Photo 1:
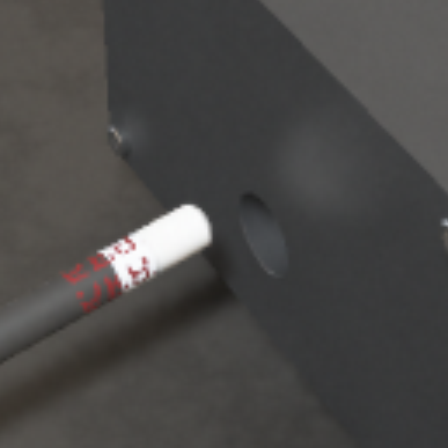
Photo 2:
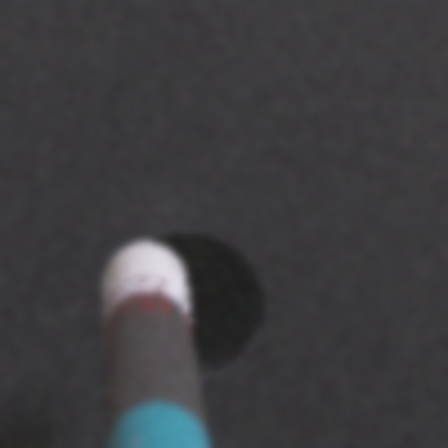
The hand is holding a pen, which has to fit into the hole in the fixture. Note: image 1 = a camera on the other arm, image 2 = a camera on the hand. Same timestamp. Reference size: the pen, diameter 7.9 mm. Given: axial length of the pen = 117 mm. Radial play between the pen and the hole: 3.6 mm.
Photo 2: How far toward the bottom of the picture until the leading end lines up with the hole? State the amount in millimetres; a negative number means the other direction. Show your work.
Leading end at x=144, y=280, hole at x=190, y=307
Gap along the axis ≈ 8.7 mm
Pushed straight in, it lands at x=145, y=267
Its miss has a component of 39.9 px toward the top of the picture
Scale that way ≈ 9.49 px/mm
Offset = 39.9 / 9.49 = 4.2 mm
Answer: 4.2
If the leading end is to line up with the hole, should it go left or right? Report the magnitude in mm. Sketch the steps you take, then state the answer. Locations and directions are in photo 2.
Leading end at x=144, y=280, hole at x=190, y=307
Gap along the axis ≈ 8.7 mm
Pushed straight in, it lands at x=145, y=267
Its miss has a component of 44.4 px left
Scale that way ≈ 9.54 px/mm
Offset = 44.4 / 9.54 = 4.7 mm
Answer: 4.7 mm right
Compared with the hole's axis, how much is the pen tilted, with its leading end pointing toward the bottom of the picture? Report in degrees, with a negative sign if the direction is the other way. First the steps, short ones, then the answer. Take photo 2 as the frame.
Leading end at x=144, y=280
30 mm back along its center line: x=151, y=365
If it were straight, that would be at x=137, y=336
The difference has a component of 28.6 px toward the bottom of the picture
At about 11.14 px/mm, that's 28.6 / 11.14 = 2.6 mm
Its rear end leans asin(2.6 / 30) = 5° that way, so its leading end points toward the top of the picture
Answer: -5
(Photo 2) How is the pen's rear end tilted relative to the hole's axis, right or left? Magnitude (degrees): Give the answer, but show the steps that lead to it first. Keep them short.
Leading end at x=144, y=280
30 mm back along its center line: x=151, y=365
If it were straight, that would be at x=137, y=336
The difference has a component of 13.4 px right
At about 11.29 px/mm, that's 13.4 / 11.29 = 1.2 mm
Its rear end leans asin(1.2 / 30) = 2° that way, so its leading end points left
Answer: 2 degrees right
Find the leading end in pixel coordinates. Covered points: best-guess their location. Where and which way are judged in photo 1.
x=201, y=222
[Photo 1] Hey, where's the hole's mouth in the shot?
x=262, y=234
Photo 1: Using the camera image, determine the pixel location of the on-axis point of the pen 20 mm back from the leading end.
x=101, y=279
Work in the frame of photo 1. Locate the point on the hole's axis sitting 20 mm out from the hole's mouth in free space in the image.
x=160, y=281
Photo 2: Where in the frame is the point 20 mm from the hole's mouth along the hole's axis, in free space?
x=190, y=343
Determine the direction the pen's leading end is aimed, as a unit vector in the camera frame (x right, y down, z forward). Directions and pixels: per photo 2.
[-0.03, -0.38, 0.93]
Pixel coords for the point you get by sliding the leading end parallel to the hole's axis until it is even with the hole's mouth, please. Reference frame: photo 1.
x=245, y=202
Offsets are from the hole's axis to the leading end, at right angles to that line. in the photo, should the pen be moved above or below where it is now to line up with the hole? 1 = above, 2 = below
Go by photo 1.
2
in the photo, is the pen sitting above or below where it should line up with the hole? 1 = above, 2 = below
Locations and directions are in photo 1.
1
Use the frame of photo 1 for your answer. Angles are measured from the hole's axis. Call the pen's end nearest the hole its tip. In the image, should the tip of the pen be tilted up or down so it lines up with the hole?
down
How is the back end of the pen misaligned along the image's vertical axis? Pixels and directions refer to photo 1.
Tilted down
